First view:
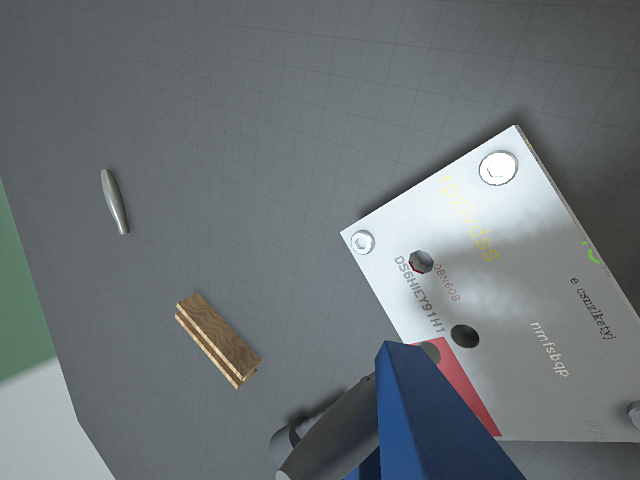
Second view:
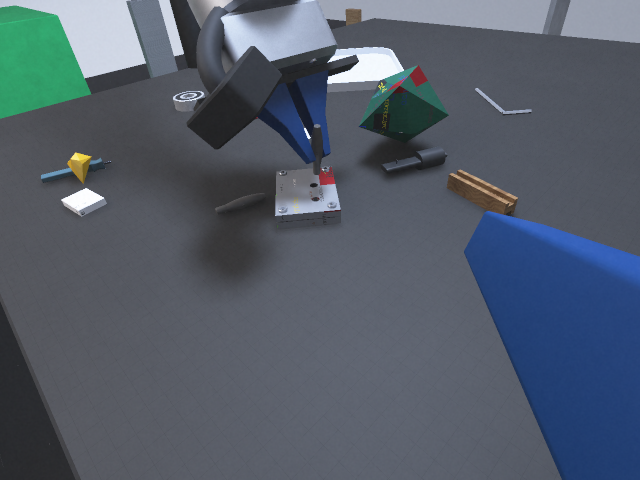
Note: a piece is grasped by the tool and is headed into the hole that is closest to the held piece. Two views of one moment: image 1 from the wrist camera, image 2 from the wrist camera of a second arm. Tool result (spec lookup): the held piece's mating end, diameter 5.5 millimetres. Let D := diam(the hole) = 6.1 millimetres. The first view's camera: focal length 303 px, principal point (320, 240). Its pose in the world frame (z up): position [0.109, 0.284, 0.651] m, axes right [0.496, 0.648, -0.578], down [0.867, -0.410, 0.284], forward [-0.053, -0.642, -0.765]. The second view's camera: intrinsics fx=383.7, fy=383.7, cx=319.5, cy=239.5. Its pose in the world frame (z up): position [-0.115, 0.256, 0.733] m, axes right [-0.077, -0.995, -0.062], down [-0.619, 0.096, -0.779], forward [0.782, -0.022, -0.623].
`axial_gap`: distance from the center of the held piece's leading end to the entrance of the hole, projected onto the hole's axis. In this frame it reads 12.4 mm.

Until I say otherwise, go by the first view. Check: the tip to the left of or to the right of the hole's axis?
left
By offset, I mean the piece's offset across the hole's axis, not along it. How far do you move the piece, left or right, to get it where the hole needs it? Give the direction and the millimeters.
5 mm right
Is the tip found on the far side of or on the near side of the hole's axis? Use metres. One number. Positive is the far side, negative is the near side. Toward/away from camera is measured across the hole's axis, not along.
-0.001
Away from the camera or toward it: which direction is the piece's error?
Toward the camera.
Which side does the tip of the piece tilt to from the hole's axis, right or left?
right
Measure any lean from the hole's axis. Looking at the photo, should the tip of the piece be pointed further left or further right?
It should be pointed further left.
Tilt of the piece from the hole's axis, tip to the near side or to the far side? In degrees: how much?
far side, 4°
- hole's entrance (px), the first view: (464, 336)
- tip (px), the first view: (429, 352)
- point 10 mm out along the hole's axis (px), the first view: (454, 361)
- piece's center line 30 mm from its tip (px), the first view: (337, 441)
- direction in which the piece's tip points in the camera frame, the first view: [0.69, -0.16, 0.71]
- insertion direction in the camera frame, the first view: [0.58, -0.28, 0.76]
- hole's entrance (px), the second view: (313, 185)
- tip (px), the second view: (316, 173)
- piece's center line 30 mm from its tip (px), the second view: (317, 138)
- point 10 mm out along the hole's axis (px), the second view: (312, 173)
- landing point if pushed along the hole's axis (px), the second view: (317, 187)
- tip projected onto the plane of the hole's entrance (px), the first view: (444, 323)
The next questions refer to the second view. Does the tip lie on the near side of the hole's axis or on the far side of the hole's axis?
near side
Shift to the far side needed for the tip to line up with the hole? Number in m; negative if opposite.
0.004
